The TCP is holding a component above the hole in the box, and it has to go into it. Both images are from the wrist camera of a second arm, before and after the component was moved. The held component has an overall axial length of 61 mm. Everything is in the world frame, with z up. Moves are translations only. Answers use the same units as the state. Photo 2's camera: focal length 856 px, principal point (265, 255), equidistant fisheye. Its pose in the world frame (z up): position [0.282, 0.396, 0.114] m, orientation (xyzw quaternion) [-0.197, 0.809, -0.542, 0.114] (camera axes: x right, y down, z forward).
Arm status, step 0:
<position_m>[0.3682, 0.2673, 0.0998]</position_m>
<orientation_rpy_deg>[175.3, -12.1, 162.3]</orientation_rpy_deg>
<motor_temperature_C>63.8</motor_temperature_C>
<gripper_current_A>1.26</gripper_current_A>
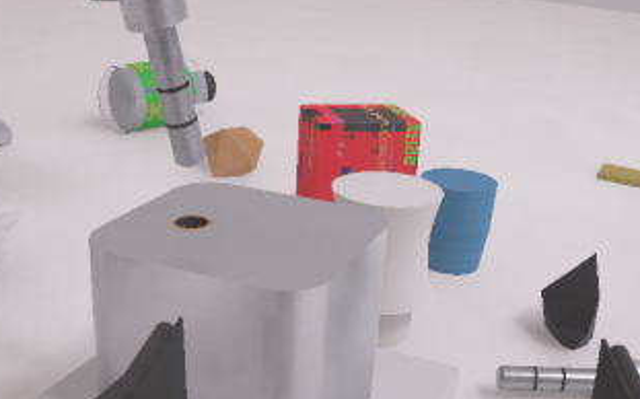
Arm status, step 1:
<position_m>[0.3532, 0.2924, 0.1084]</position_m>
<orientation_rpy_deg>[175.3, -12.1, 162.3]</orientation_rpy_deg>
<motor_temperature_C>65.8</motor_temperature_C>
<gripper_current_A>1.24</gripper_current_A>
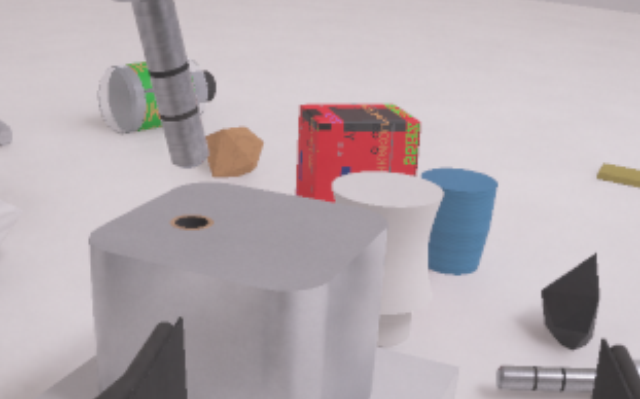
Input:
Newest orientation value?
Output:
[175.3, -12.1, 162.3]
